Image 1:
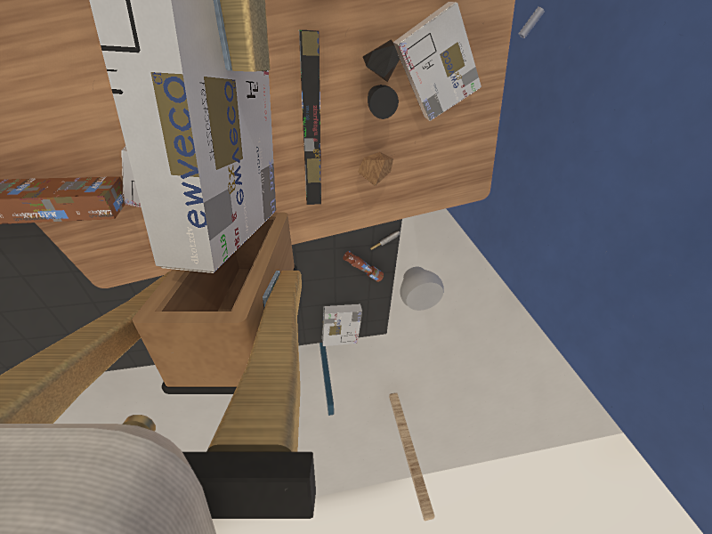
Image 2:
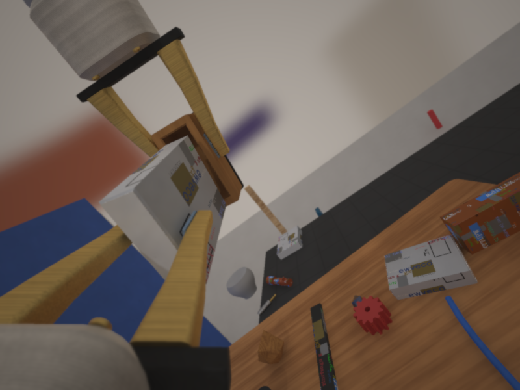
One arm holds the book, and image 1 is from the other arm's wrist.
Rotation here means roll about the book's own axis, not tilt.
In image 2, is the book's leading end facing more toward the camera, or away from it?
Away
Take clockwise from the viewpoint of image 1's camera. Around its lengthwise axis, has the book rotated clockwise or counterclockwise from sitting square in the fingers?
Counterclockwise
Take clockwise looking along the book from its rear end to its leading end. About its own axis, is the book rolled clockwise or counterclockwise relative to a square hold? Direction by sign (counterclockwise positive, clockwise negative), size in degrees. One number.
22
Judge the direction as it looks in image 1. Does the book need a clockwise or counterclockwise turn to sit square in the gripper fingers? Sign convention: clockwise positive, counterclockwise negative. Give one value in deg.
22
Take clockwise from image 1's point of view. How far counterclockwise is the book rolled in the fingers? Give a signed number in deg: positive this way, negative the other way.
22
